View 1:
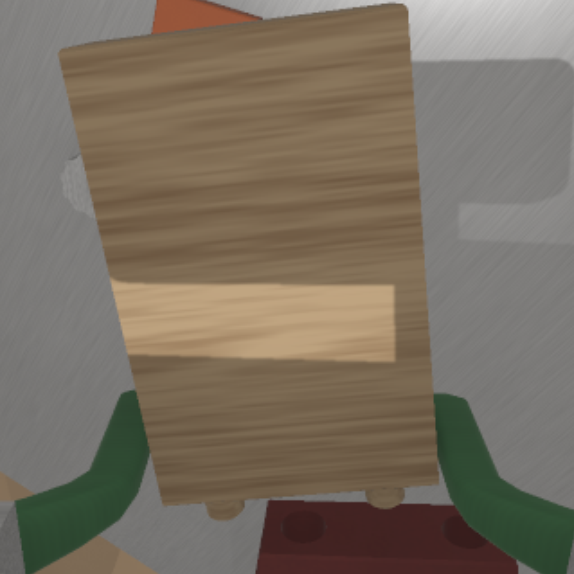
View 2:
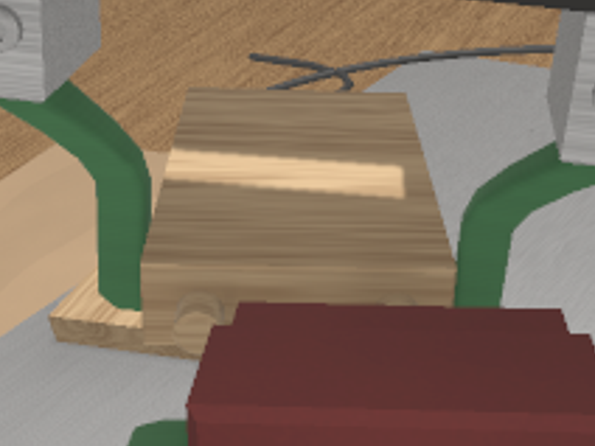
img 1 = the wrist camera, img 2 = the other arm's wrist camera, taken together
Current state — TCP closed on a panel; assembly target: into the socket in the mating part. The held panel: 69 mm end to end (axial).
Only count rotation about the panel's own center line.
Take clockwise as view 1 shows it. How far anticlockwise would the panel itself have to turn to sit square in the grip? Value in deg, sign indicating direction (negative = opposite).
2
